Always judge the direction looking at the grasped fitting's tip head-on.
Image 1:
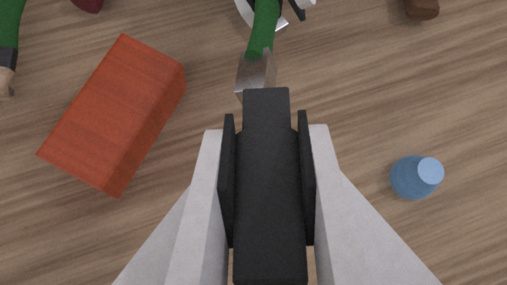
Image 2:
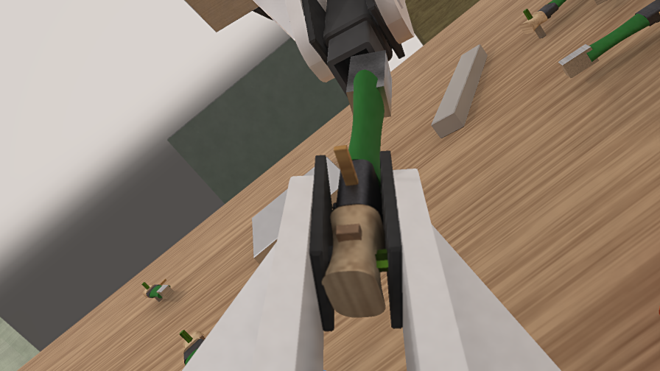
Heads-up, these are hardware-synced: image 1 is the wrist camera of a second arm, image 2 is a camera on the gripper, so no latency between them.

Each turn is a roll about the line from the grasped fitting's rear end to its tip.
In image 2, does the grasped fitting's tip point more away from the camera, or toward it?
Away
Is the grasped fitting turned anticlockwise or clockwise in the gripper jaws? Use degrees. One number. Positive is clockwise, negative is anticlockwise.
9.8
